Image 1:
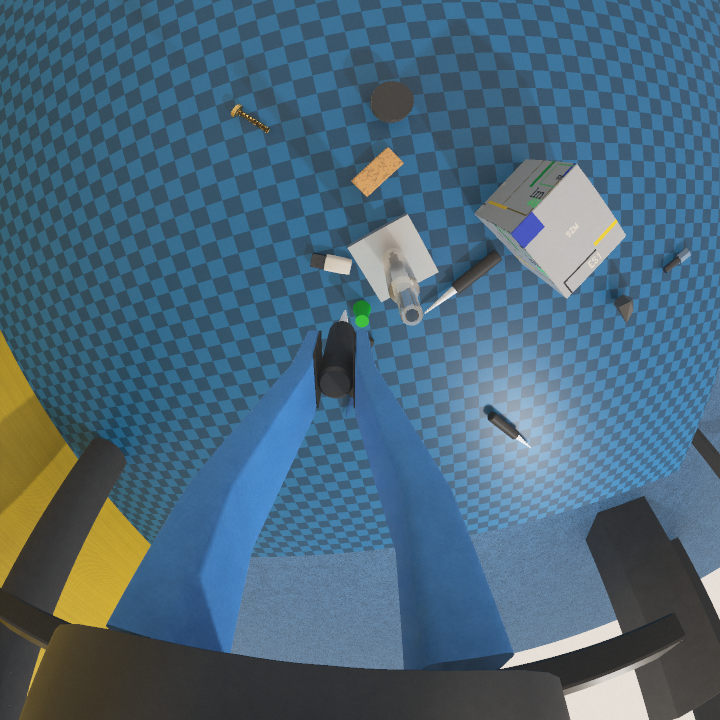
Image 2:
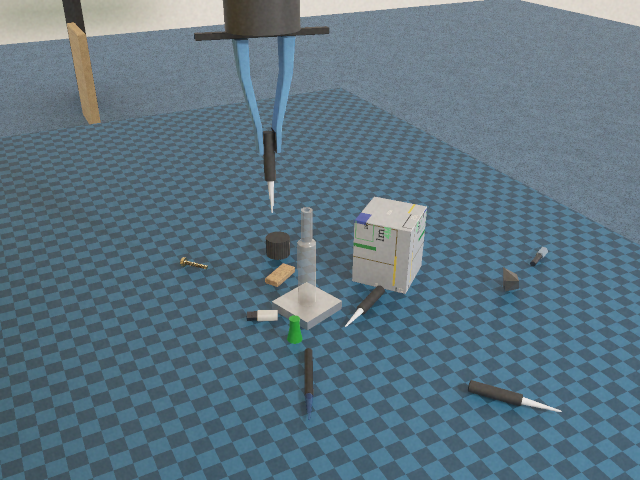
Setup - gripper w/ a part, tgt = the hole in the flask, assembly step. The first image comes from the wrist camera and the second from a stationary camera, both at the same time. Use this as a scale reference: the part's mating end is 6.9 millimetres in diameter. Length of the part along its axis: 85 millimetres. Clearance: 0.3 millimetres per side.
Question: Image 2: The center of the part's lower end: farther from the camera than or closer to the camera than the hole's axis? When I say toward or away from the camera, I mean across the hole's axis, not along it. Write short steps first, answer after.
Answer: Image 2: tip at (272,212), hole at (306,209)
Image 1: tip at (345,311), hole at (412,315)
Let g be the gap along the axis, d the offset away from image 2's camera, and s the offset to the right in image 2
s ≈ -35.8 mm
In image 2 it looks -2.9 mm out along the axis: 0.89 g + 0.45 d + 0.01 s = -2.9
In image 1 it looks -12.9 mm out along the axis: 0.42 g - 0.77 d + 0.49 s = -12.9
Solving: g = 0.2 mm, d = -5.9 mm
Answer: closer
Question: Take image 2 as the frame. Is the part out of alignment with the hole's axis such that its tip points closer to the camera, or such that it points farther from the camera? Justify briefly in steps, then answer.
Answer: If it were straight, the part would be seen about 63° from end-on
It's seen about 70° from end-on
Its tail end leans 70 - 63 = 7° farther from the camera, so its tip points closer to the camera
Answer: closer
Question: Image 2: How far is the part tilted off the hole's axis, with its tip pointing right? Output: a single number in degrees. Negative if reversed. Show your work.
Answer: Tip at (272,212)
50 mm back along its center line: (269,166)
If it were straight, that would be at (270,168)
The difference has a component of 1.4 px left
At about 1.0 px/mm, that's 1.4 / 1.0 = 1.4 mm
Its tail end leans asin(1.4 / 50) = 2° that way, so its tip points right
Answer: 2
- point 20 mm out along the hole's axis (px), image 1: (417,331)
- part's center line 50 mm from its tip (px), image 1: (340,344)
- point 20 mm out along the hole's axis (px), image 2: (306,192)
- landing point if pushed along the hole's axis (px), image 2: (272,212)
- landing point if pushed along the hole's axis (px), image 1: (345,311)
